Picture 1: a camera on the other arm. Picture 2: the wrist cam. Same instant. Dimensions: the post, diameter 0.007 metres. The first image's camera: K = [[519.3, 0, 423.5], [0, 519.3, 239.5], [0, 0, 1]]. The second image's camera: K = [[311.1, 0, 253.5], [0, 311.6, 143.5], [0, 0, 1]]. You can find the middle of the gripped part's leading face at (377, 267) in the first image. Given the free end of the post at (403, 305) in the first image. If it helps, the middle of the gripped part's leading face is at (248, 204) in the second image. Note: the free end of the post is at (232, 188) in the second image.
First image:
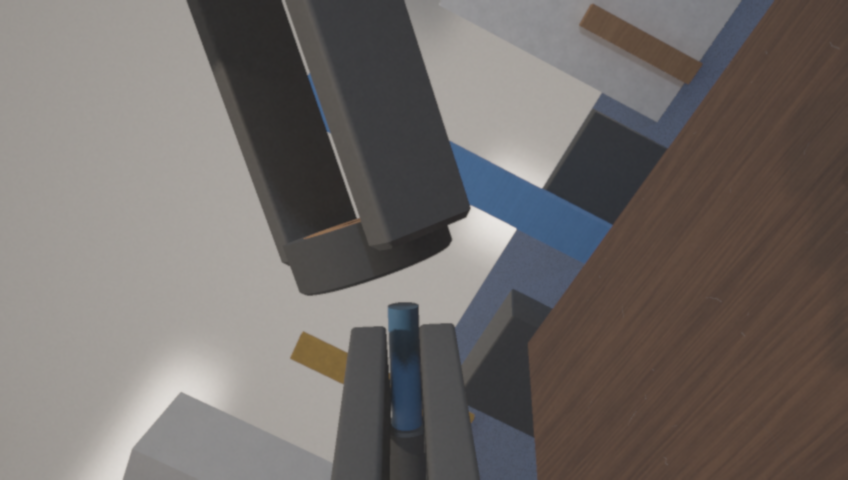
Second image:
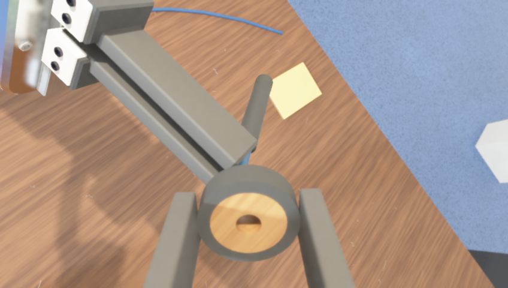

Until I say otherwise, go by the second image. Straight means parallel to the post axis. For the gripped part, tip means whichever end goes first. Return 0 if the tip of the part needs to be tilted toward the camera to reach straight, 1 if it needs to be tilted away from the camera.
0
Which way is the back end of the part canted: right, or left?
It's canted right.
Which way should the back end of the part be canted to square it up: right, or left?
It should be canted left.
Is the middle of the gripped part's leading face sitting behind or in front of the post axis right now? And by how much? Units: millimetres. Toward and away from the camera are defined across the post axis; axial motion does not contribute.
in front, 3 mm
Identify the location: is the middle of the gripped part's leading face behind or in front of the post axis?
in front
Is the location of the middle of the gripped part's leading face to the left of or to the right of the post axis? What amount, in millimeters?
right, 8 mm
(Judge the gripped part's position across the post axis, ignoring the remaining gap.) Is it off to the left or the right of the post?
right
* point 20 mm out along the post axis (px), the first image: (400, 215)
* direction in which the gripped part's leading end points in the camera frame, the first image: [0.31, 0.94, 0.11]
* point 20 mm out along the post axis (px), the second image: (220, 229)
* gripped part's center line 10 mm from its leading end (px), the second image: (248, 221)
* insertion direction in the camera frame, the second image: [0.17, -0.63, 0.76]
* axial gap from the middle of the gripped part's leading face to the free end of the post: 8 mm
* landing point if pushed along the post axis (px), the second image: (252, 189)
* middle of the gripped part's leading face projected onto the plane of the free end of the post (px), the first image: (379, 300)
